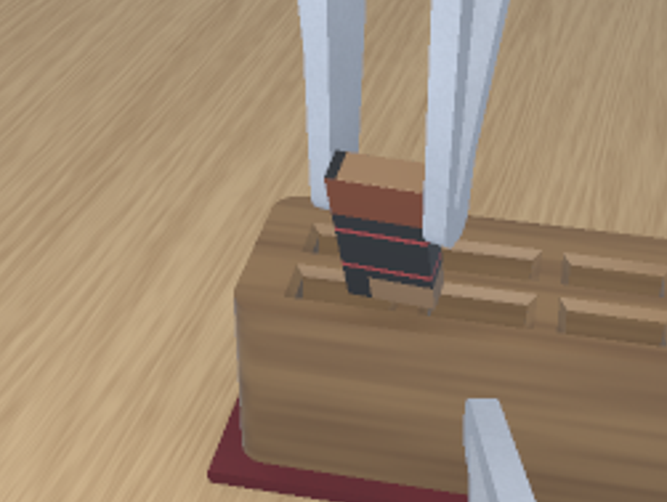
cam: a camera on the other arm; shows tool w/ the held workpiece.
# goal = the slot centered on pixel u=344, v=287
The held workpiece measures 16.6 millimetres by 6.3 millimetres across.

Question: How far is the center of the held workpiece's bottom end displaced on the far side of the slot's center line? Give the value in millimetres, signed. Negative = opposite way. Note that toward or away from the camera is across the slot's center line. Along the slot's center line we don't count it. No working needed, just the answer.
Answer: -3.2
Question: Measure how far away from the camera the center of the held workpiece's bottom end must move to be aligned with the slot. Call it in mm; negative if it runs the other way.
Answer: 3.2
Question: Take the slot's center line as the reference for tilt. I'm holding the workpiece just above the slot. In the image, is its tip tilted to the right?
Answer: Yes
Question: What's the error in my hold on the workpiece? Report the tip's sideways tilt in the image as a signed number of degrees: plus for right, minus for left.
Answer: 7°
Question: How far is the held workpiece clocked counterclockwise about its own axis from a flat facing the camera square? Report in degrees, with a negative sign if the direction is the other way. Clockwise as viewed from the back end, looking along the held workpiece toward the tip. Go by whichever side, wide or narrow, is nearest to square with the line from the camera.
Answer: -24
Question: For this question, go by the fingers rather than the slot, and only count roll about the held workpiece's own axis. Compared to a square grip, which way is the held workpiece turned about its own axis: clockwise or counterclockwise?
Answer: Counterclockwise
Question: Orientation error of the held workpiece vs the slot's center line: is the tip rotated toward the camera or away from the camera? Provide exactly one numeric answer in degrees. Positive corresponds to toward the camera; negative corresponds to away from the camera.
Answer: -17
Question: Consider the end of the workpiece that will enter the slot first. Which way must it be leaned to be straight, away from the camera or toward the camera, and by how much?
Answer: Toward the camera, 17°
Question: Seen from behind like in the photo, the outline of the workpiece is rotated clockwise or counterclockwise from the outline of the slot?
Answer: clockwise
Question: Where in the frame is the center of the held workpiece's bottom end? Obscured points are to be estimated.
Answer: (396, 288)
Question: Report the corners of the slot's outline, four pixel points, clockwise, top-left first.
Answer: (303, 269), (395, 281), (388, 305), (293, 292)
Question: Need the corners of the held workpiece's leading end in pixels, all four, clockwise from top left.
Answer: (358, 267), (444, 282), (435, 309), (348, 293)
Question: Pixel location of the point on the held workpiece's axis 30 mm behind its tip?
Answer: (379, 178)
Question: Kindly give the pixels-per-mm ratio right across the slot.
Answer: 5.3
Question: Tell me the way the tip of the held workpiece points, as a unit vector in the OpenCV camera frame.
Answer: [0.14, 0.60, 0.79]
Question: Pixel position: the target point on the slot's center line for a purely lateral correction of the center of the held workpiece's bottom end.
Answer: (345, 276)
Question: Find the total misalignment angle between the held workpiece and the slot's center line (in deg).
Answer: 18°
